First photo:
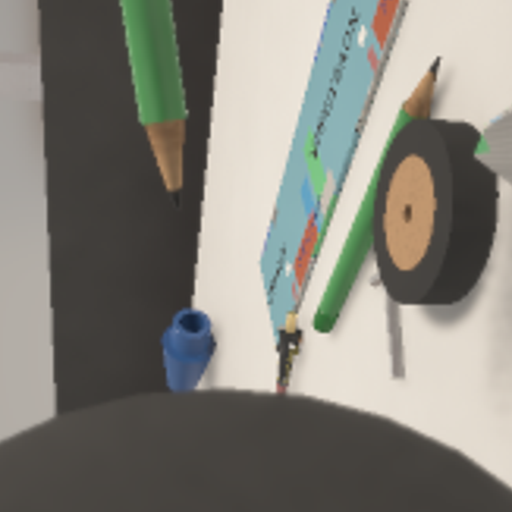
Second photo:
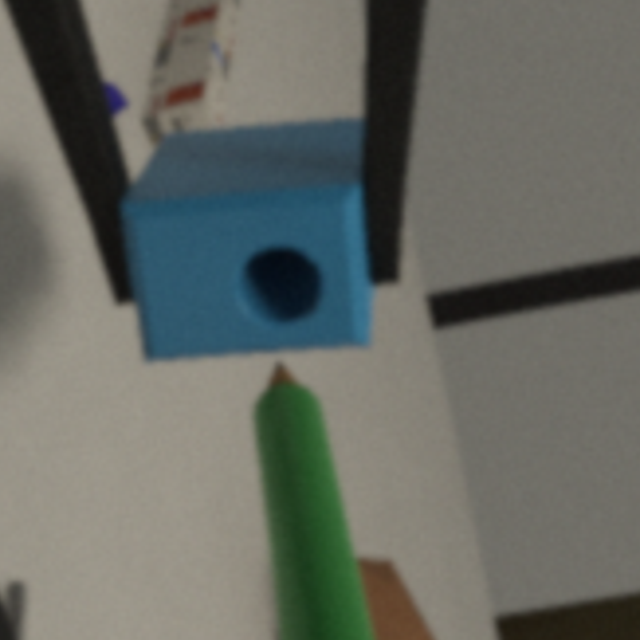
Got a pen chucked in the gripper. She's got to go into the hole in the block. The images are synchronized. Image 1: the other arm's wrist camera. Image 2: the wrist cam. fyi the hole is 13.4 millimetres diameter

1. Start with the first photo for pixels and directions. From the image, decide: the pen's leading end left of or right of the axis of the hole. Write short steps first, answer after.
Leading end at (177, 210), hole at (199, 412)
Gap along the axis ≈ 45.3 mm
Pushed straight in, it lands at (181, 420)
Its miss has a component of 18.5 px left
Scale that way ≈ 4.55 px/mm
Offset = 18.5 / 4.55 = 4.1 mm
=> left
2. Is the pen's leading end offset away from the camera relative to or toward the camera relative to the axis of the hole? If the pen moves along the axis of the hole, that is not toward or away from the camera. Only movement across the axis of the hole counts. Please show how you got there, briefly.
The first photo: leading end at (177, 210), hole at (199, 412)
The second photo: leading end at (278, 364), hole at (279, 286)
Let g be the gap along the axis, d the offset away from the first photo's camera, and s the offset to the right in the first photo
s ≈ -4.1 mm
In the first photo it looks 39.5 mm out along the axis: 0.91 g + 0.42 d + 0.01 s = 39.5
In the second photo it looks 10.4 mm out along the axis: 0.34 g + 0.88 d + 0.33 s = 10.4
Solving: g = 45.4 mm, d = -4.2 mm
=> toward
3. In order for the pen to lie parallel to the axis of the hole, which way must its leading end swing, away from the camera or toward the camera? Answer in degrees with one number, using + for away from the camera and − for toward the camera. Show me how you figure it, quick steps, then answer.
If it were straight, the pen would be seen about 81° from end-on
It's seen about 82° from end-on
Its rear end leans 82 - 81 = 1° away from the camera, so its leading end points toward the camera
=> 1
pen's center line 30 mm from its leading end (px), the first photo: (152, 46)
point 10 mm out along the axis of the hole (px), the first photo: (199, 370)
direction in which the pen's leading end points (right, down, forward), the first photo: [0.13, 0.94, 0.33]
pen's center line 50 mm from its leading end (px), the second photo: (309, 539)
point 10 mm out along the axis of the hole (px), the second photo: (274, 307)
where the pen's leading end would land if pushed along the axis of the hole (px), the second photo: (300, 260)
